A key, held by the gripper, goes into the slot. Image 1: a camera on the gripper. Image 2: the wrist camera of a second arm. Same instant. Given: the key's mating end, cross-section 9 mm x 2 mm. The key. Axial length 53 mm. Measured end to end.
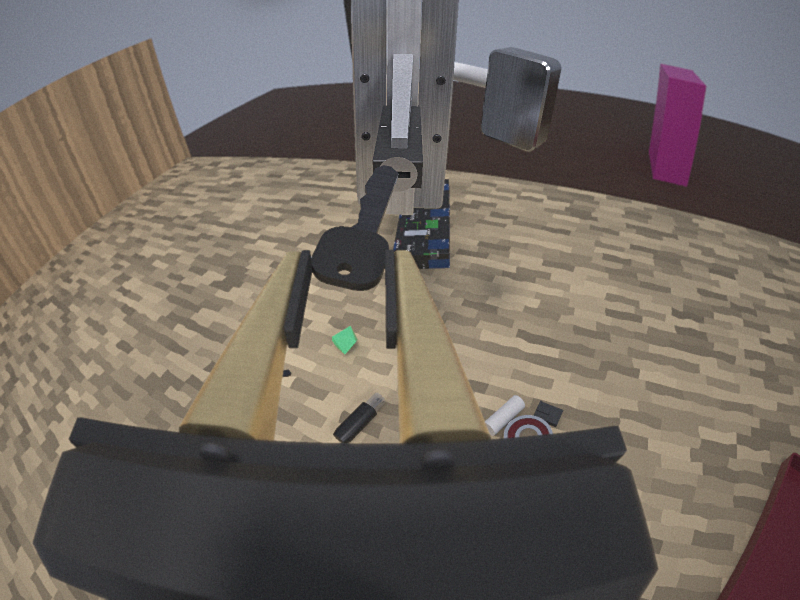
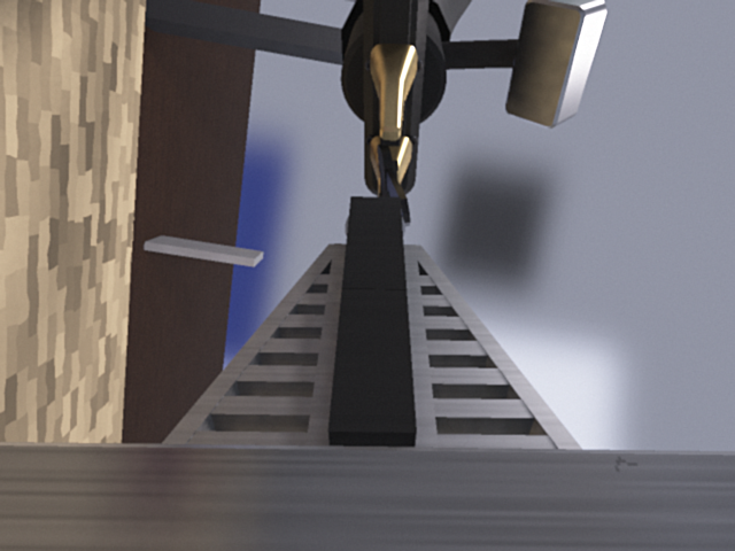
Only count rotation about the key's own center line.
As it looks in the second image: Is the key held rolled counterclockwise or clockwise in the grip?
Counterclockwise

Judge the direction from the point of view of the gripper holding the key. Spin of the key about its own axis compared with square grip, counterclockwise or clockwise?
Clockwise

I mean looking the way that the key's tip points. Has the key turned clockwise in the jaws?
Yes
